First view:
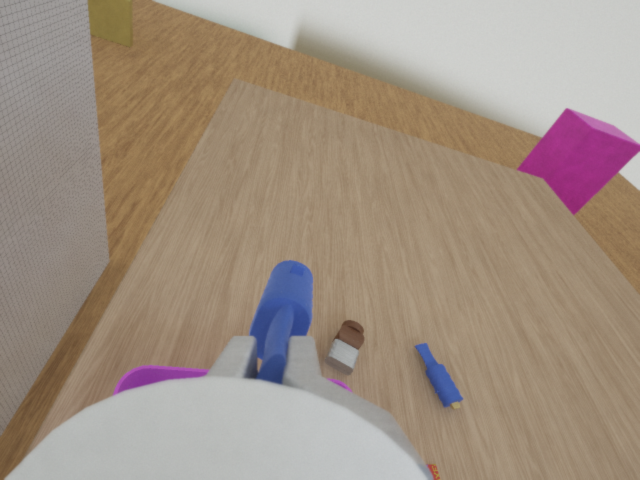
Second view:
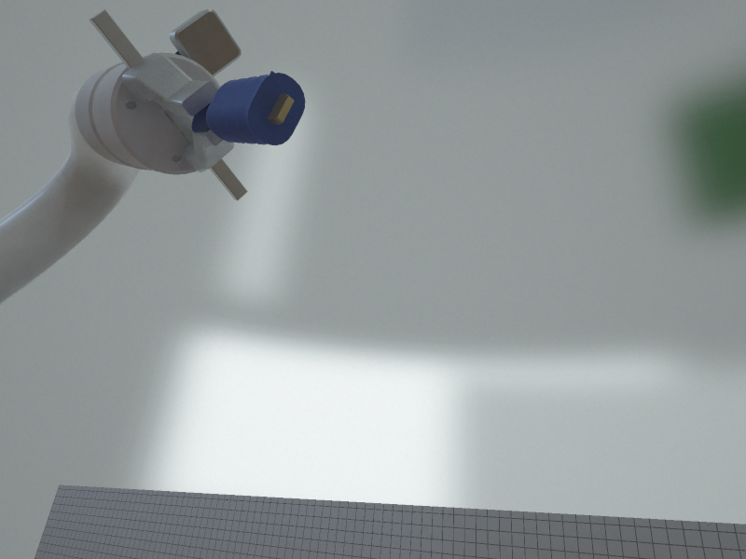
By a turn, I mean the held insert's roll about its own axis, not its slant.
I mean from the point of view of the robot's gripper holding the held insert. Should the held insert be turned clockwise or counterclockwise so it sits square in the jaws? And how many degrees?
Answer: 21° counterclockwise
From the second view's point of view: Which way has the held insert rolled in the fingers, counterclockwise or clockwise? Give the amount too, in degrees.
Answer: 21° counterclockwise
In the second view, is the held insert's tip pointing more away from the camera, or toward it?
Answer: Toward
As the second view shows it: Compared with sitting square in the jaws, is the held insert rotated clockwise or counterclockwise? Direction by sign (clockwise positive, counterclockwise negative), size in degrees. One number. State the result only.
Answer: -21
